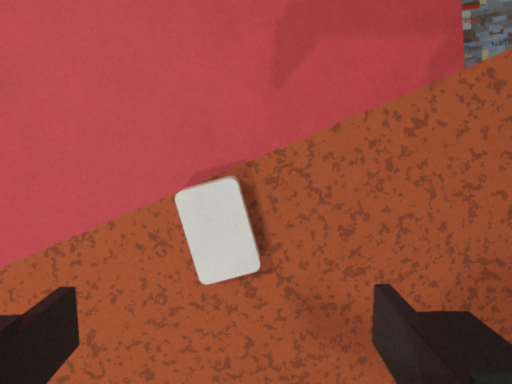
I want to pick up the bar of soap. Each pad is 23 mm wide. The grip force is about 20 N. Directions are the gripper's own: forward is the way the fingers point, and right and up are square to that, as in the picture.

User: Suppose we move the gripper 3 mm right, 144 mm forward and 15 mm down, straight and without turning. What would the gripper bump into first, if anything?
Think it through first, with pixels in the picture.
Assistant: Path of the gripper's tip: [225, 313] to [244, 243]
Height above the table: 185 mm to 41 mm
Nothing is in the way.
Answer: Nothing
